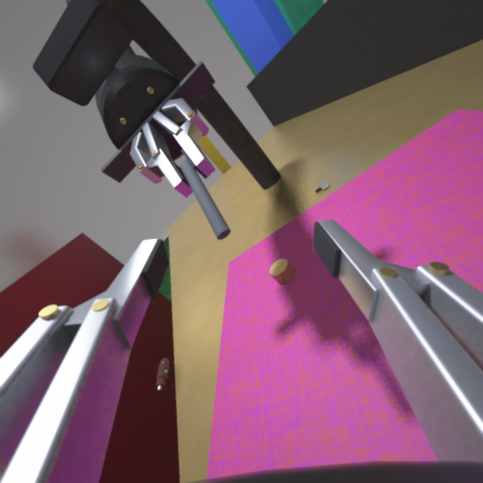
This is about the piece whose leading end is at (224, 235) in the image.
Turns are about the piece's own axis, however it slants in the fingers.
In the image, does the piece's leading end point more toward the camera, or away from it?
Toward

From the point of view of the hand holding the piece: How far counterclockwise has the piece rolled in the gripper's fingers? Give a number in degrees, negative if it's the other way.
4

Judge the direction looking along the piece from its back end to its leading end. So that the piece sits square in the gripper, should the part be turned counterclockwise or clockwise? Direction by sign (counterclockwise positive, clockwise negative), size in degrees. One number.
-4
